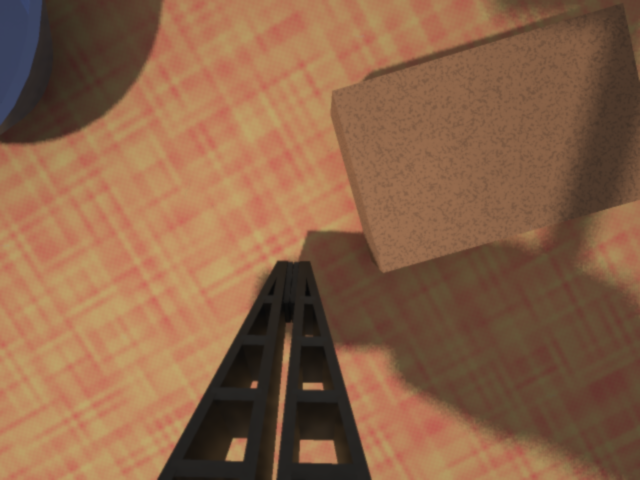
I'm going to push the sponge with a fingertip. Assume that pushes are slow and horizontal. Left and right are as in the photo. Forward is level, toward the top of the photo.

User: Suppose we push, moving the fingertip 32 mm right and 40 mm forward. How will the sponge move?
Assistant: It slides, and turns clockwise by about 10° (seen from above).

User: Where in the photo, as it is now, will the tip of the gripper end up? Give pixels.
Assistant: (381, 162)

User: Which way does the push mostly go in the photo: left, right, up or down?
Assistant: up

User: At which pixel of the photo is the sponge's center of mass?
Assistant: (480, 149)
